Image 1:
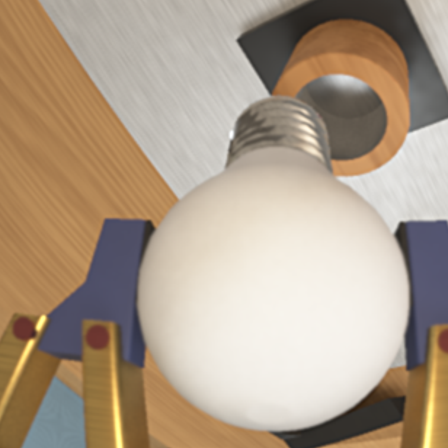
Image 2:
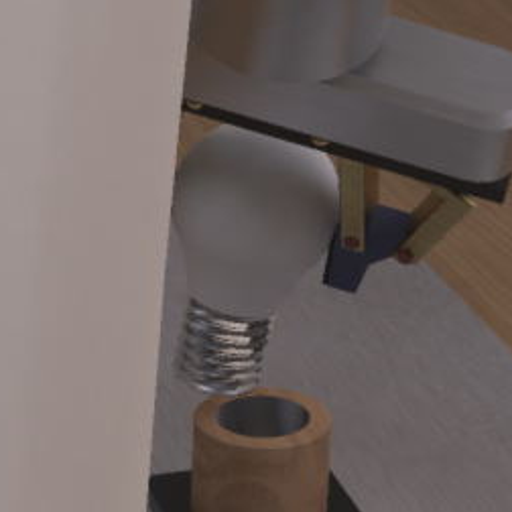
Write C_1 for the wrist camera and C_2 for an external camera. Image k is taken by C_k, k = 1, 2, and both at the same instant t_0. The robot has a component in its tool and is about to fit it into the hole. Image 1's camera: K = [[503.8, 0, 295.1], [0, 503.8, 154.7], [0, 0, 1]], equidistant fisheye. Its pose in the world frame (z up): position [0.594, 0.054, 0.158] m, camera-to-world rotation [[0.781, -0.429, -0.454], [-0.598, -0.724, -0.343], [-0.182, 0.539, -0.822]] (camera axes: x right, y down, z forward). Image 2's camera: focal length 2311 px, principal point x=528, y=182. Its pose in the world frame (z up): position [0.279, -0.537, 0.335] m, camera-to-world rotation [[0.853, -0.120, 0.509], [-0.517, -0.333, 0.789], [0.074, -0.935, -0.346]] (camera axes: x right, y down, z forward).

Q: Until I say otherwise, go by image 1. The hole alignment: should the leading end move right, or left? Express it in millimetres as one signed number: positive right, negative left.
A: 13.7

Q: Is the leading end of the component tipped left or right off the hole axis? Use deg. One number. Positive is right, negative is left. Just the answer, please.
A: -10

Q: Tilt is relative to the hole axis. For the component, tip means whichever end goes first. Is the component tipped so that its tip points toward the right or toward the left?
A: Its tip points toward the left.

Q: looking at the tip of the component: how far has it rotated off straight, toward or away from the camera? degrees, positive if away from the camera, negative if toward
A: +3°

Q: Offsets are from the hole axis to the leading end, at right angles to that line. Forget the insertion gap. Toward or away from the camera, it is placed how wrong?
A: Too far away from the camera

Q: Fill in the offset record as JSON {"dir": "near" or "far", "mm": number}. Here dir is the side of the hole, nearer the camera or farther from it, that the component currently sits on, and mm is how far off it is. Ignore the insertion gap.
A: {"dir": "far", "mm": 4.1}
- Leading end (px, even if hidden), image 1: x=279, y=136
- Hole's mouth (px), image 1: x=338, y=119
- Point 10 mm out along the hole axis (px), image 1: x=334, y=137
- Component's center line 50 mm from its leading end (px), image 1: x=274, y=275
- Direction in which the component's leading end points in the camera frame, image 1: [0.00, -0.54, 0.84]
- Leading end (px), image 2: x=214, y=376
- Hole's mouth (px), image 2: x=262, y=416
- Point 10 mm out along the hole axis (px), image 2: x=263, y=384
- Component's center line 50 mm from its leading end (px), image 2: x=252, y=220
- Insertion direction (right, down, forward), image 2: [-0.07, 0.94, 0.35]
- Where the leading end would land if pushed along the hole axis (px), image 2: x=213, y=411
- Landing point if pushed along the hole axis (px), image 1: x=287, y=116
